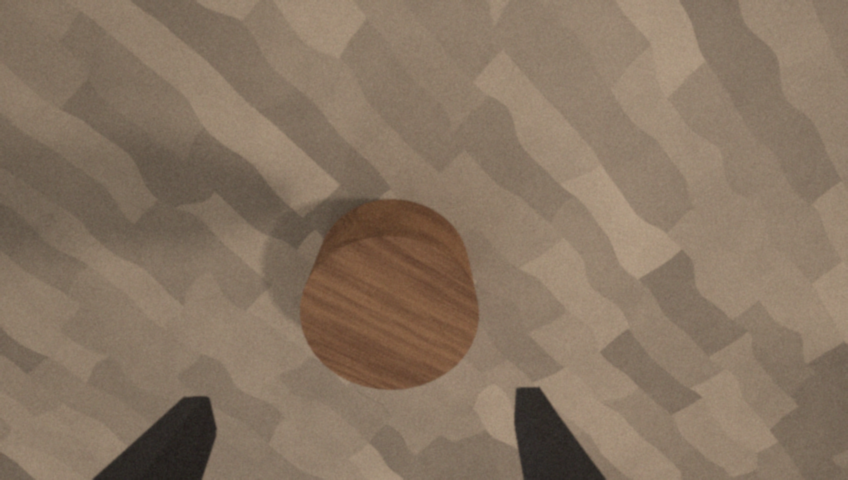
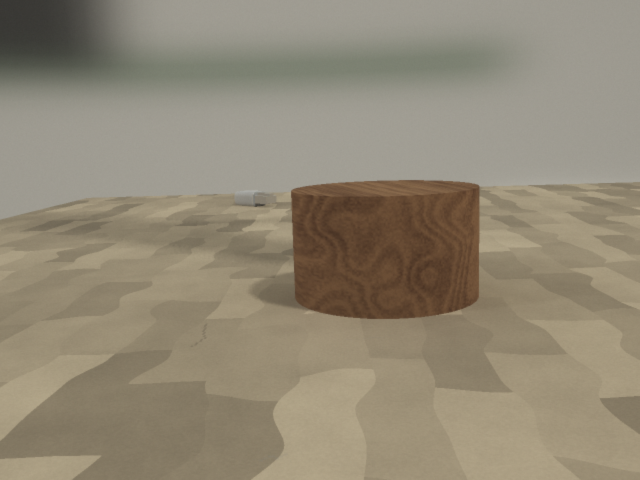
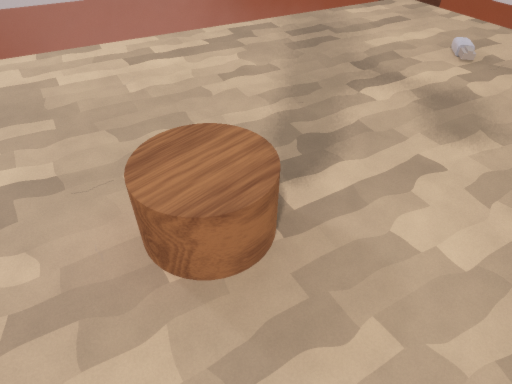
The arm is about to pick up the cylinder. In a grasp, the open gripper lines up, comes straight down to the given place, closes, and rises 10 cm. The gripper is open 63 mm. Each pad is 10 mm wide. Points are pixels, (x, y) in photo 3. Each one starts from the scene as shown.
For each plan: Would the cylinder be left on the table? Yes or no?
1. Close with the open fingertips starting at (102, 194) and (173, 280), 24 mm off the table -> Yes
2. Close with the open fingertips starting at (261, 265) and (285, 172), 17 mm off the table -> Yes
